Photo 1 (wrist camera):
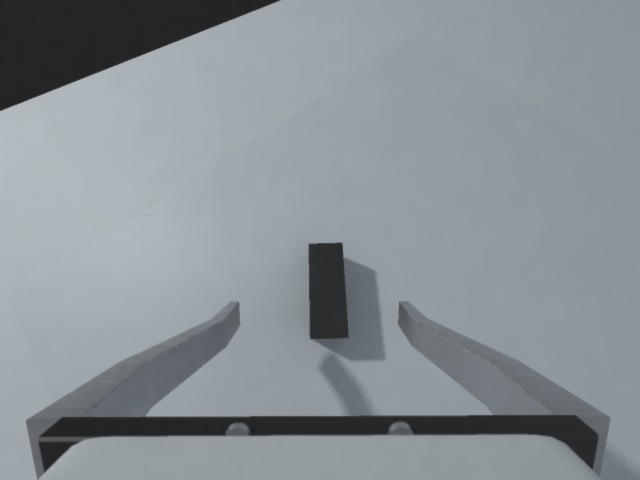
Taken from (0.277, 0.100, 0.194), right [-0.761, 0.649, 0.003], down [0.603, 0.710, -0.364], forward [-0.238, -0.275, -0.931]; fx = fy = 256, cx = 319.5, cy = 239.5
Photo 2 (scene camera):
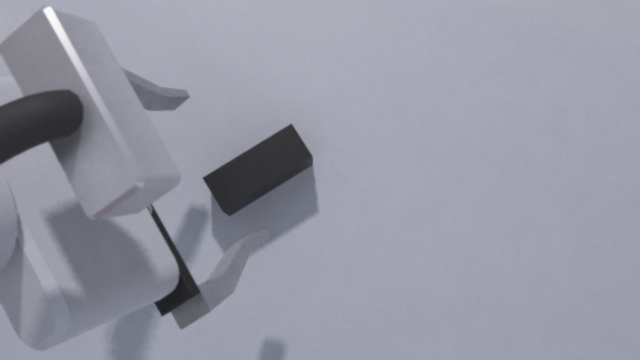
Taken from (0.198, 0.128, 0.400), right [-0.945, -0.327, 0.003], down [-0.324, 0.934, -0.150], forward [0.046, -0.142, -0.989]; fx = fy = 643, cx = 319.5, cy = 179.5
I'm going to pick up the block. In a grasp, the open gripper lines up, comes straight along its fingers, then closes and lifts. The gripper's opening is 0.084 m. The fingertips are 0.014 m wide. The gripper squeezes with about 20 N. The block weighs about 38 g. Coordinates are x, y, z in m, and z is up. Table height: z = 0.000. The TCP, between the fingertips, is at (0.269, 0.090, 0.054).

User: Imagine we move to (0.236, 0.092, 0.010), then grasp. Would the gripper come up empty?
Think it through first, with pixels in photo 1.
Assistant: Open fingertips: (297, 290) and (414, 290)
Their height above the table: 0.010 m
Way in: clear.
The fingers overlap it by 0.026 m from their tips.
Width at the pads: 0.023 m
Once gripped, the pads press on it head-on.
Weight: about 38 g
Center of mass: (326, 291)
The pads can hold that.
Answer: No.

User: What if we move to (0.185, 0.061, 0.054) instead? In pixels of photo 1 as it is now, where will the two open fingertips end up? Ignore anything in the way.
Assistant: (323, 189) and (454, 189)

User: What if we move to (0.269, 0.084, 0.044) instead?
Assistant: (239, 307) and (386, 307)

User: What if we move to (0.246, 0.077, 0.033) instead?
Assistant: (267, 277) and (398, 277)

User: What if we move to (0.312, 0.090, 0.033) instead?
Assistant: (186, 368) and (335, 368)

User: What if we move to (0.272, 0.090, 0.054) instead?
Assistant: (234, 318) and (394, 317)

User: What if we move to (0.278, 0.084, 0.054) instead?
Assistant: (218, 316) and (377, 316)
